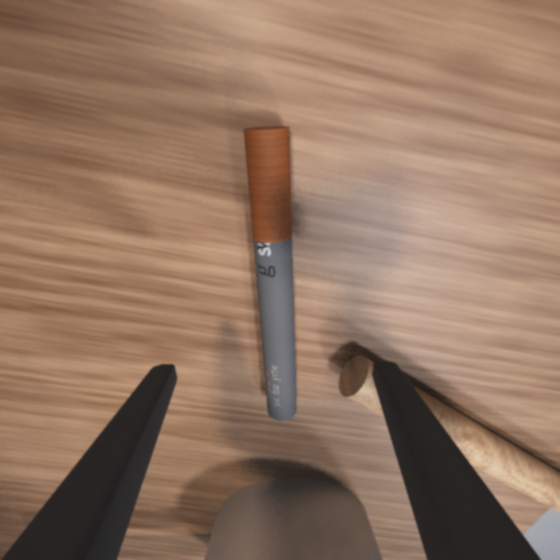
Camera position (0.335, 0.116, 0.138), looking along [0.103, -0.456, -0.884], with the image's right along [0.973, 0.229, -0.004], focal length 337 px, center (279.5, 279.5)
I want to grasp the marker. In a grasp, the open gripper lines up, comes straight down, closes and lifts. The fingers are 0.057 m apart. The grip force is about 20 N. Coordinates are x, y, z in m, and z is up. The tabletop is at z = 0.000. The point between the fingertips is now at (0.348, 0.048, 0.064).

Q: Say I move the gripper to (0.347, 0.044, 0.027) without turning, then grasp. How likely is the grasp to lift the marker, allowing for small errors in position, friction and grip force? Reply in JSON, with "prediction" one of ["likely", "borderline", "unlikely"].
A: {"prediction": "unlikely"}

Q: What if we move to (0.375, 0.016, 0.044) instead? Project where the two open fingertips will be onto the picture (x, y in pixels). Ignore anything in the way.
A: (251, 409) and (396, 407)

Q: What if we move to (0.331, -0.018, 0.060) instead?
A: (118, 485) and (266, 483)

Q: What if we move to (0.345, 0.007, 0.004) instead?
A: (194, 347) and (308, 345)
